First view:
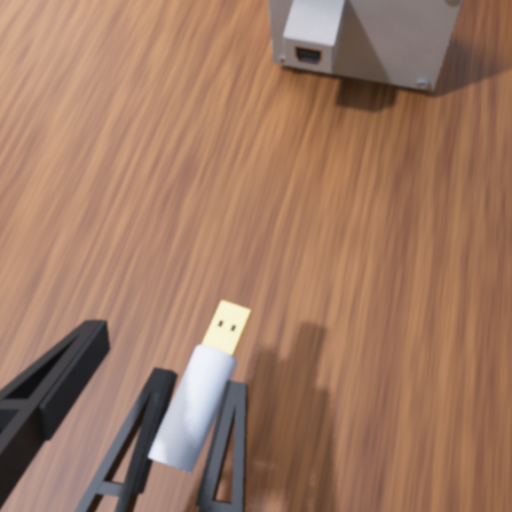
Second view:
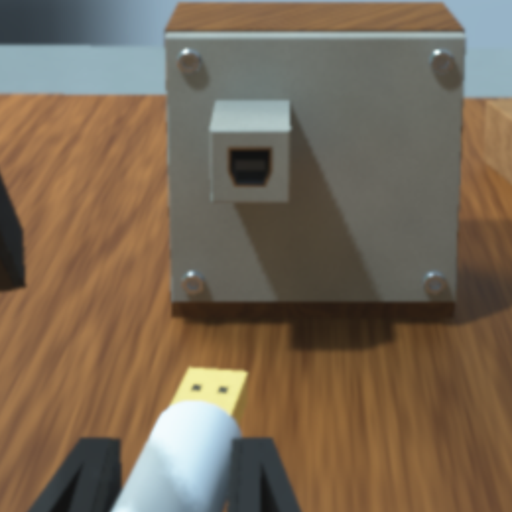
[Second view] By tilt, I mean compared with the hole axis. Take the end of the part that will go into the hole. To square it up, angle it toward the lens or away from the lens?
Toward the lens
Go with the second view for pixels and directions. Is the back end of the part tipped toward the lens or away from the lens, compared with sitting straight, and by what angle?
Toward the lens, 2°
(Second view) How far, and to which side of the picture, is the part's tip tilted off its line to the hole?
9° to the right
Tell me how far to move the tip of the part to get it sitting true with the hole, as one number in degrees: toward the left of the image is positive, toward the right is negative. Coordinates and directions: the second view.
9°
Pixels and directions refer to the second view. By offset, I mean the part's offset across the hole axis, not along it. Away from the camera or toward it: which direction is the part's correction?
Toward the camera.
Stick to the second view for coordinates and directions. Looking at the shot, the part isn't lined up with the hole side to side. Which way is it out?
Left
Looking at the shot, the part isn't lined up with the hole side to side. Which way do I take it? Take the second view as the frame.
Right
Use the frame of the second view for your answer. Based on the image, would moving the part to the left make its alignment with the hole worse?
Yes
